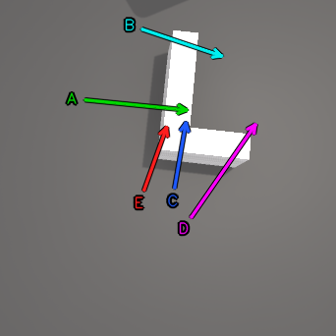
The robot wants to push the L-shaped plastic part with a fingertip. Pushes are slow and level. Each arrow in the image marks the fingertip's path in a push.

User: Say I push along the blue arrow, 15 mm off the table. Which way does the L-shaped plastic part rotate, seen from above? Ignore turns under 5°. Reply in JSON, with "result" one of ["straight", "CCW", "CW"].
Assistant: {"result": "straight"}
